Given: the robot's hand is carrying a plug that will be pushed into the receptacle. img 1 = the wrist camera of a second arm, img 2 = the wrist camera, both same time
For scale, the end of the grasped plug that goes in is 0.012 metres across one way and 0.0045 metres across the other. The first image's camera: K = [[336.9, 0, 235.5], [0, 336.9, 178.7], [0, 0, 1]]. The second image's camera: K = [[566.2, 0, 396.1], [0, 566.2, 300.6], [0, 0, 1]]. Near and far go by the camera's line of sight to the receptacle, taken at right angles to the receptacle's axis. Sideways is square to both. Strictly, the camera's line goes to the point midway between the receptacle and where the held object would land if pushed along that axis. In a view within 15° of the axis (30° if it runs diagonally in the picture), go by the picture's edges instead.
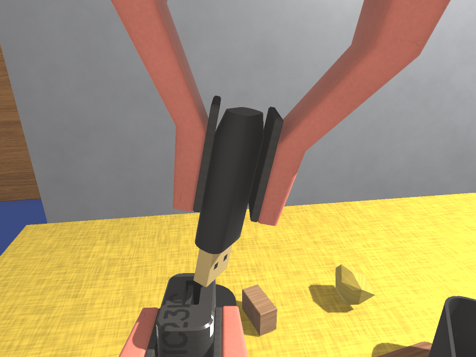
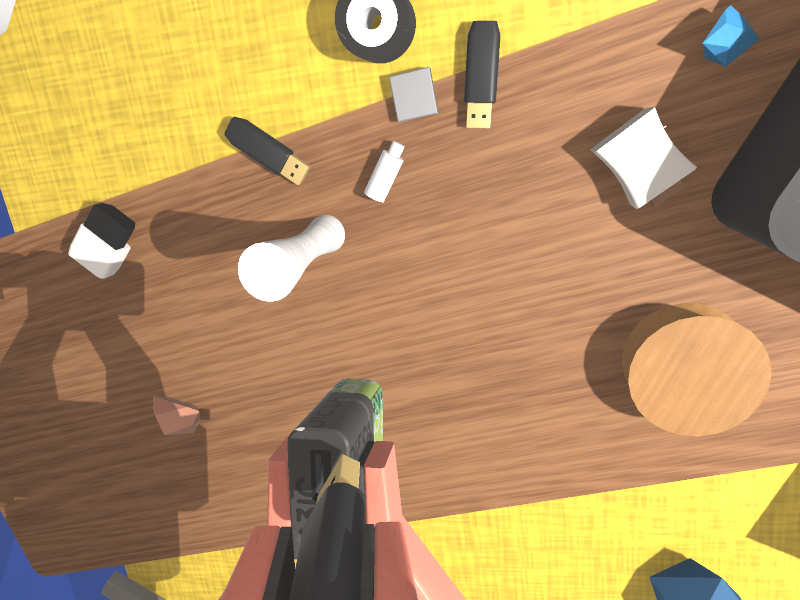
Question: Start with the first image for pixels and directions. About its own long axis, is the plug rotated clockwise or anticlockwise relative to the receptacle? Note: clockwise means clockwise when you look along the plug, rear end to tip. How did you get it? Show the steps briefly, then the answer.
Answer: Across its tip, its midline runs from [204, 270] to [217, 277]
Matched to the receptacle, that would run from [203, 273] to [218, 275]
So it's rolled about 30° clockwise
So: clockwise

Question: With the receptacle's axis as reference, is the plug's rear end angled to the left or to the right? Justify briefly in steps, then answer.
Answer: Tip at [210, 274]
30 mm back along its center line: [230, 182]
If it were straight, that would be at [208, 175]
The difference has a component of 20.3 px to the right
At about 3.74 px/mm, that's 20.3 / 3.74 = 5.4 mm
Its rear end leans asin(5.4 / 30) = 10° that way, so its tip points to the left
So: right

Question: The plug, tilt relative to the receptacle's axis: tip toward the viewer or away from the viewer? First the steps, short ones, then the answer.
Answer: If it were straight, the plug would be seen about 60° from end-on
It's seen about 52° from end-on
Its rear end leans 60 - 52 = 8° toward the viewer, so its tip points away from the viewer
So: away

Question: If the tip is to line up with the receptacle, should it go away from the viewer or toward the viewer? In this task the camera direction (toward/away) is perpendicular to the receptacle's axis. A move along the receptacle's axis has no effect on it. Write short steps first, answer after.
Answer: The first image: tip at [210, 274], receptacle at [192, 291]
The second image: tip at [338, 478], receptacle at [321, 475]
Let g be the gap along the axis, d the offset away from the first image's camera, and s the offset to the right in the first image
s ≈ 5.6 mm
In the first image it looks 4.5 mm out along the axis: 0.84 g + 0.54 d - 0.02 s = 4.5
In the second image it looks -1.5 mm out along the axis: 0.52 g - 0.68 d - 0.52 s = -1.5
Solving: g = 4.6 mm, d = 1.4 mm
So: toward

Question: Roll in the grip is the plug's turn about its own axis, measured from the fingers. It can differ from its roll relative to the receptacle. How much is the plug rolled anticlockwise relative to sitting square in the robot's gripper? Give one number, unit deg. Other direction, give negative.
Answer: -30
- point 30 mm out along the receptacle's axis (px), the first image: [188, 193]
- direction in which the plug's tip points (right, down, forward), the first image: [-0.20, 0.91, 0.37]
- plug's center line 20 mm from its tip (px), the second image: [331, 542]
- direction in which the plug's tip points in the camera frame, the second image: [-0.03, -0.29, 0.96]
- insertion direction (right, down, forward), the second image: [0.17, -0.15, 0.97]
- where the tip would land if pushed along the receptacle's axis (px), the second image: [344, 469]
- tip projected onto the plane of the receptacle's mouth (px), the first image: [211, 287]
